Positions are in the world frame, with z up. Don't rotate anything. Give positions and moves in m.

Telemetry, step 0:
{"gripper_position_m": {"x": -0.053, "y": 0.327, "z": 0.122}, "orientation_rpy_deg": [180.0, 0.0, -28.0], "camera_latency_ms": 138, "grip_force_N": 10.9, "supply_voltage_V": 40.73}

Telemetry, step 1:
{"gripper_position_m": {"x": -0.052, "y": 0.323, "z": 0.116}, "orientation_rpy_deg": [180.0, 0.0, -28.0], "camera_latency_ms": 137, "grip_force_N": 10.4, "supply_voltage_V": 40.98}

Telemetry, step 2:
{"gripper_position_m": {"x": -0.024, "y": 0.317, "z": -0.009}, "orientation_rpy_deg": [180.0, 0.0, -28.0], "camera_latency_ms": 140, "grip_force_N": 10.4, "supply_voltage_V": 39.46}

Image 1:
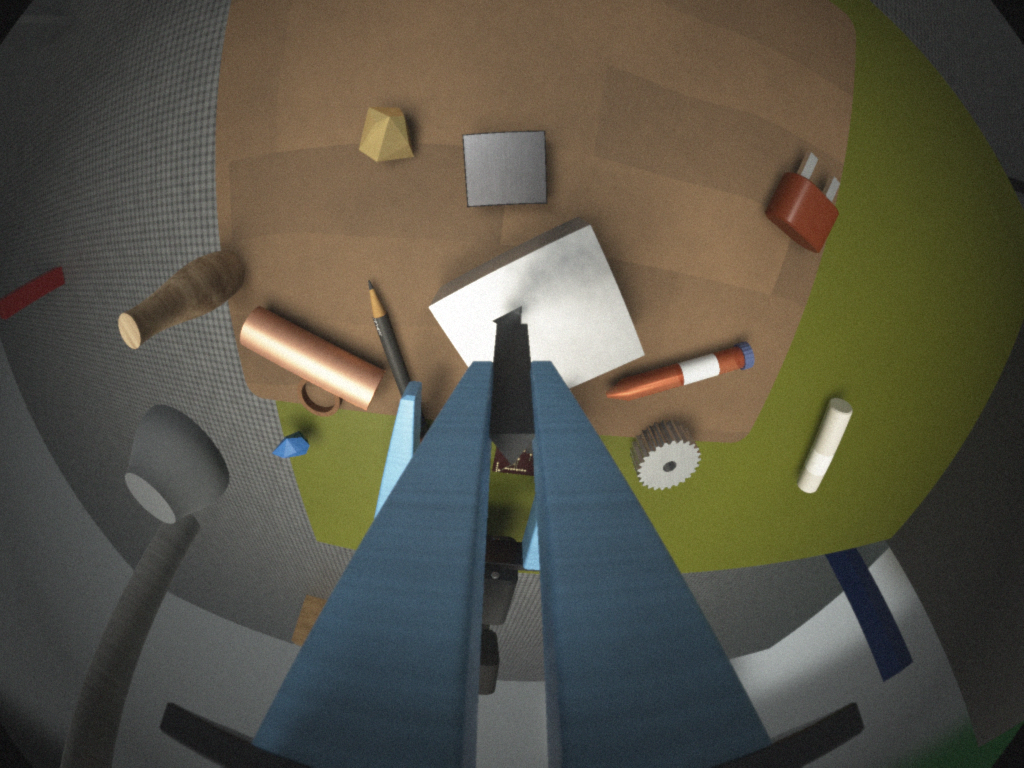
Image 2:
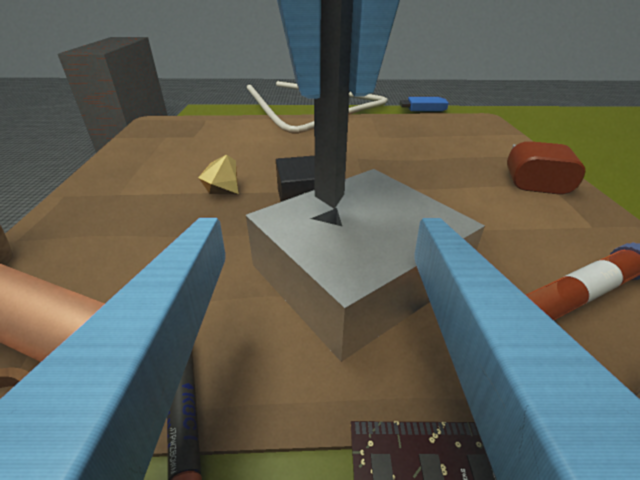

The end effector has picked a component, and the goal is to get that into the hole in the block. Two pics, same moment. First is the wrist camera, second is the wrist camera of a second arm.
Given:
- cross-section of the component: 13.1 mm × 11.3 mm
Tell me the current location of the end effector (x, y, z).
{"x": -0.024, "y": 0.317, "z": -0.009}
